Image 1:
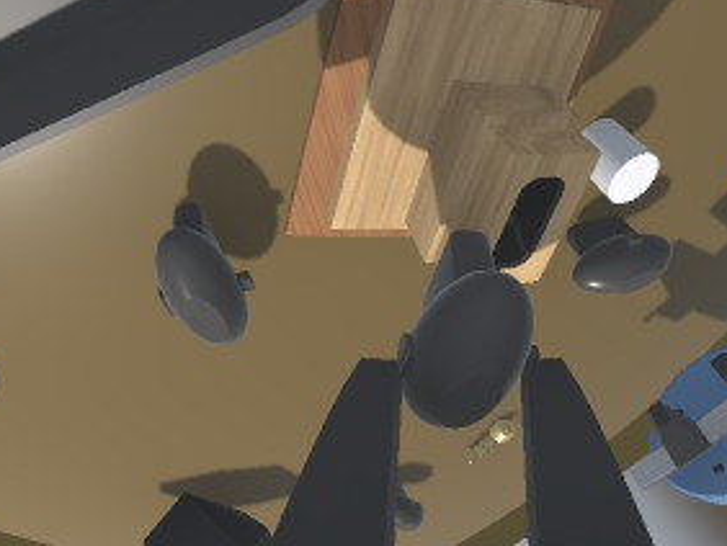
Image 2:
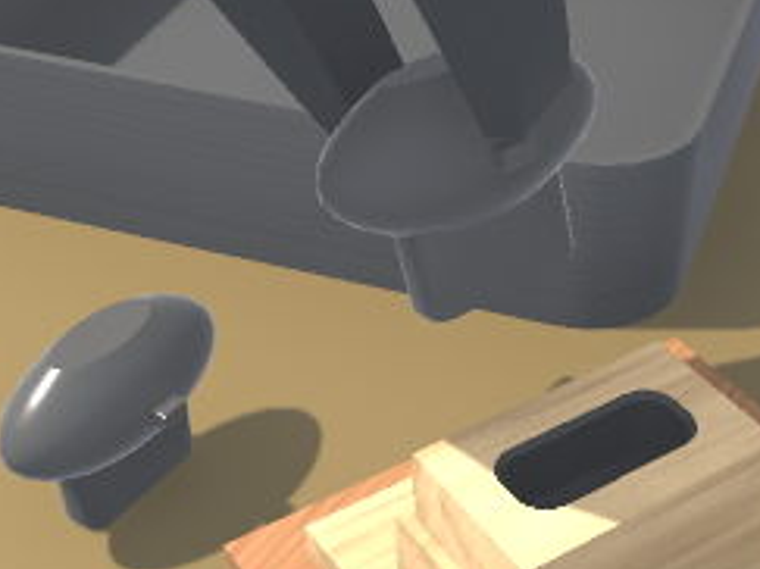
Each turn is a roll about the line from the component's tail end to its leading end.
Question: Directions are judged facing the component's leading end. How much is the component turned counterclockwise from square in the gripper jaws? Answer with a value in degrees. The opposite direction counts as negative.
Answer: 16
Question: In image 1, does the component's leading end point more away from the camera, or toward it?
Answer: Away
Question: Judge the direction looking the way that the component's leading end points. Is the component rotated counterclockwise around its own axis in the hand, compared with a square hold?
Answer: No
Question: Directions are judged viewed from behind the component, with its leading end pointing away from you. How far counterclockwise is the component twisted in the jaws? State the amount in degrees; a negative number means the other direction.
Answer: -16
